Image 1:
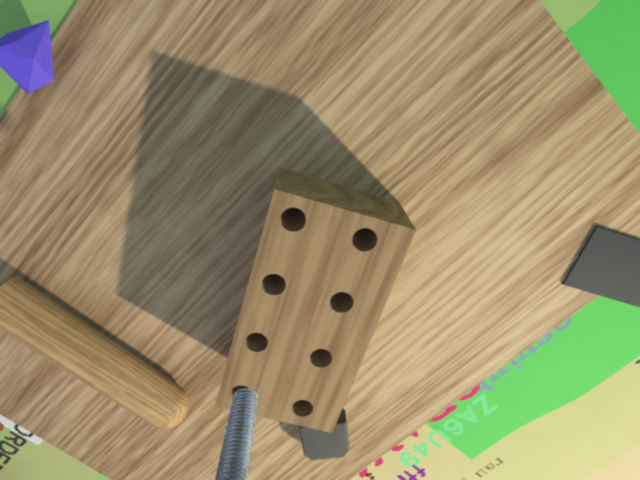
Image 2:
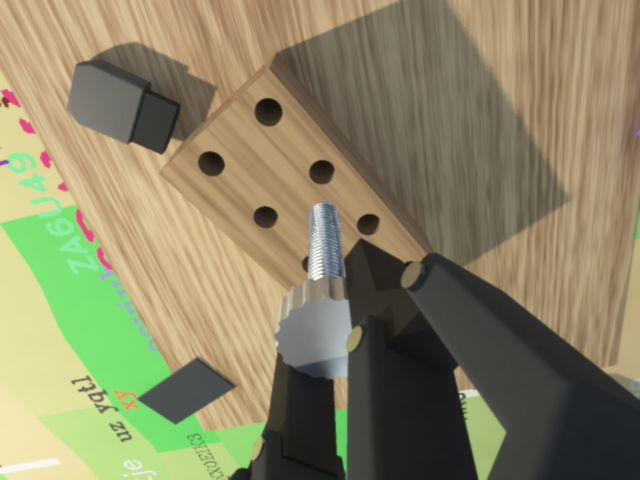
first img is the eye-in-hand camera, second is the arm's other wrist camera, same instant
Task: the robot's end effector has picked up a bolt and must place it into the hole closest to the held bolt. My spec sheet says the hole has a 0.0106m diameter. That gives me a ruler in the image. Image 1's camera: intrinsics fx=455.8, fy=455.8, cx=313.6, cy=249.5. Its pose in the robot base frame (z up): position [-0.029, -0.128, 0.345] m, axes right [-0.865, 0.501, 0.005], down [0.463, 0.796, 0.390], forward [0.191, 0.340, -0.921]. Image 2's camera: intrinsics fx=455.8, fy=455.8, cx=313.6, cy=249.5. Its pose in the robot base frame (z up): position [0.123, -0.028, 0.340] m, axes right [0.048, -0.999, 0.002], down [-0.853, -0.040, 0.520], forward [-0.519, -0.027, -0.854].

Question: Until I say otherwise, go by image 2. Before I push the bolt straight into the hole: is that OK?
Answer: Yes. It's lined up and straight, so push it straight in.
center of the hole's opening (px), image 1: [256, 342]
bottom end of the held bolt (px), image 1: [245, 397]
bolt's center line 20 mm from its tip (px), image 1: [238, 437]
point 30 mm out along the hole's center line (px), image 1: [248, 385]
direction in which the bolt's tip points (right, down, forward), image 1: [-0.01, -0.39, 0.92]
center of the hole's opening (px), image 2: [322, 172]
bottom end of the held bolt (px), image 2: [324, 214]
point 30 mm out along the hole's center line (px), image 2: [323, 204]
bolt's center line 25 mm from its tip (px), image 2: [325, 254]
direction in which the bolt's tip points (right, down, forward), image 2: [0.00, -0.53, 0.85]
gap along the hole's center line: 0.037 m
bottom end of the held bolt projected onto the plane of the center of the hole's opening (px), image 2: [322, 172]
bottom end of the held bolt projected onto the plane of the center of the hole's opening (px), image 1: [256, 342]
